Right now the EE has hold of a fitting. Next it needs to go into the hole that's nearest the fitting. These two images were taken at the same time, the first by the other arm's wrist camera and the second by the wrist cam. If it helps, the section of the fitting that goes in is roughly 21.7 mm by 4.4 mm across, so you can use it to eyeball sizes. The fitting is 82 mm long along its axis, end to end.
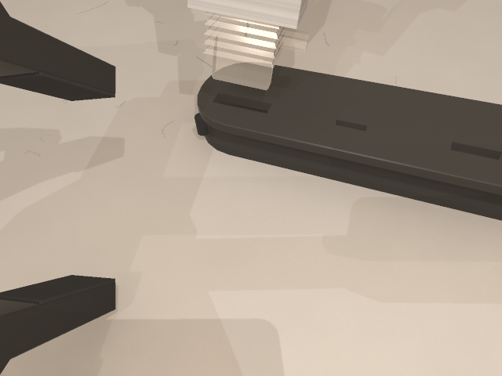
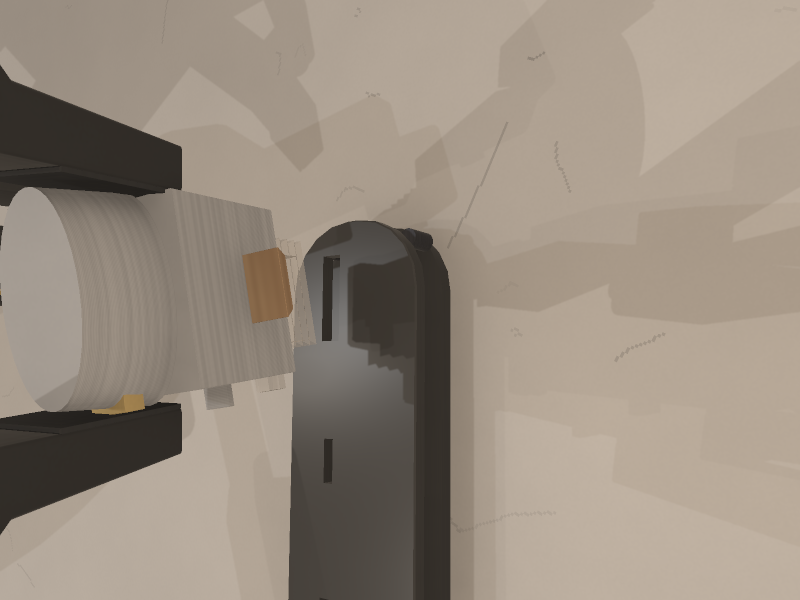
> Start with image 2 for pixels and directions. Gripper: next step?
Tilt the fitting's rear end 3 degrees up in the image and 15 degrees farther from the camera, pivoting on its tip. Twist it 8 degrees clockwise, as seen from its rear end. Move the fitting 1.4 mm up in the image and 1.1 mm closer to the camera. Then guide it straight in.
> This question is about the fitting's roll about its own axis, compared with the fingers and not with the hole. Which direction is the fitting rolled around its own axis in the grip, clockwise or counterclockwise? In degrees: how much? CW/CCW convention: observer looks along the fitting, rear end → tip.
counterclockwise, 10 degrees
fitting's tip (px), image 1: x=241, y=82
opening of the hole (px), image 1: x=241, y=102
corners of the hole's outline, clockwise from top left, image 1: x=218, y=92, x=272, y=103, x=266, y=113, x=212, y=102
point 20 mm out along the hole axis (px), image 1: x=237, y=59
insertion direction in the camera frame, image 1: [0.06, 0.64, 0.77]
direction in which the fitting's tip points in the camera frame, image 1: [-0.12, 0.77, 0.62]
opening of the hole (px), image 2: x=330, y=298
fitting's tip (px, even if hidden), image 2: x=298, y=299
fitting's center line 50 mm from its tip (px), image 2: x=174, y=298
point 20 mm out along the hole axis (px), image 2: x=278, y=291
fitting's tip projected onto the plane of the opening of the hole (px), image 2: x=327, y=302
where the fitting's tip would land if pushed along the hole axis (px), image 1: x=243, y=105
